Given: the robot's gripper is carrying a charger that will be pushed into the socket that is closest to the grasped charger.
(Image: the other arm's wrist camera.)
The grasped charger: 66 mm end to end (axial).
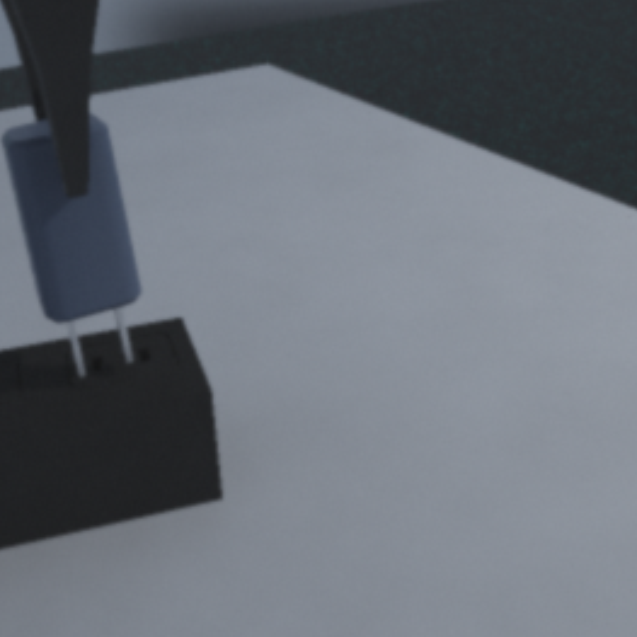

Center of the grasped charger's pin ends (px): (104, 365)
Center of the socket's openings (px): (121, 359)
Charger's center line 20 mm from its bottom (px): (89, 295)
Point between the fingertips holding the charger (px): (65, 175)
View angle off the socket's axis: 62°
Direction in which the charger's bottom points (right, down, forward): [0.16, 0.96, 0.22]
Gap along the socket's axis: 2.7 mm
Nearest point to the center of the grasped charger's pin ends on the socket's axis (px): (120, 350)
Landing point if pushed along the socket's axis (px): (106, 375)

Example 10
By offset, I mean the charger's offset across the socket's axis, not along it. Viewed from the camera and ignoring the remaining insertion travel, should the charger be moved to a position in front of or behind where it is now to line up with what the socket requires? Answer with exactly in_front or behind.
behind

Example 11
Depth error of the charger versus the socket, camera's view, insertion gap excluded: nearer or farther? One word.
nearer

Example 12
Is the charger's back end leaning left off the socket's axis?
Yes

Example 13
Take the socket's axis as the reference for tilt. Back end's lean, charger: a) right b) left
b

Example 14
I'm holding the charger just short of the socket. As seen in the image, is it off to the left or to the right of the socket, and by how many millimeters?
To the left, 4.5 mm

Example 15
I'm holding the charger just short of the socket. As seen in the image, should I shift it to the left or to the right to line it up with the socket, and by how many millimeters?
To the right, 4.5 mm

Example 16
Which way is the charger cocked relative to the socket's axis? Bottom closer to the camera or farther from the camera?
Closer

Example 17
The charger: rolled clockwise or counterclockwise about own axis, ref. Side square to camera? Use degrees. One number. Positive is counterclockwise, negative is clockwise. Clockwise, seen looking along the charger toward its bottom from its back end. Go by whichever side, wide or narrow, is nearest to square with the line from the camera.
+5
